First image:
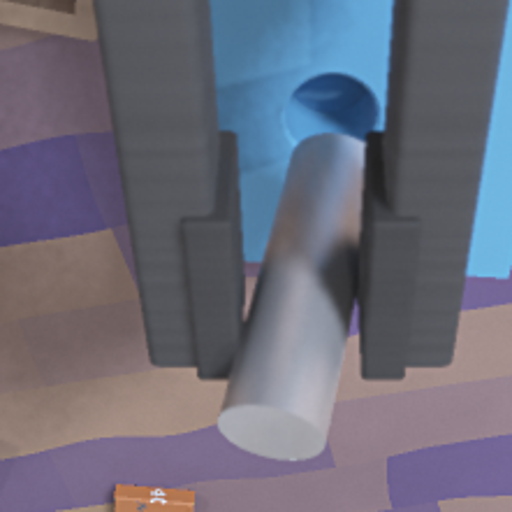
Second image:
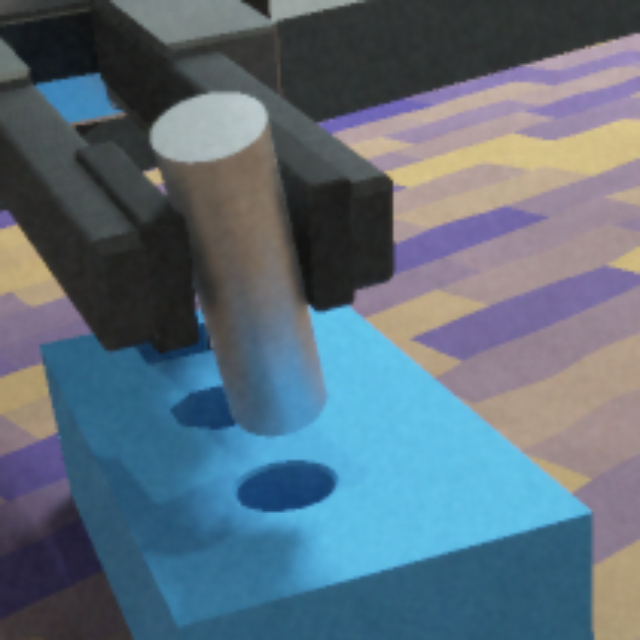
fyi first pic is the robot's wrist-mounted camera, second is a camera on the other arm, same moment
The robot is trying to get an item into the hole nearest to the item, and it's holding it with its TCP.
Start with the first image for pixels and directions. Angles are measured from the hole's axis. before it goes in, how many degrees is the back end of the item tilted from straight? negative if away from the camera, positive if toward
-16°

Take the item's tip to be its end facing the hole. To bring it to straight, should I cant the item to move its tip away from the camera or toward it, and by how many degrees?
Tip away from the camera, 16°

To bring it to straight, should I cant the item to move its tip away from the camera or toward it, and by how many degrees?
Tip away from the camera, 16°

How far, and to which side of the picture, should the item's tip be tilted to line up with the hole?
12° to the left

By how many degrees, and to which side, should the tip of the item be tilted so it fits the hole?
12° to the left

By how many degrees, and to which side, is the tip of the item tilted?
12° to the right
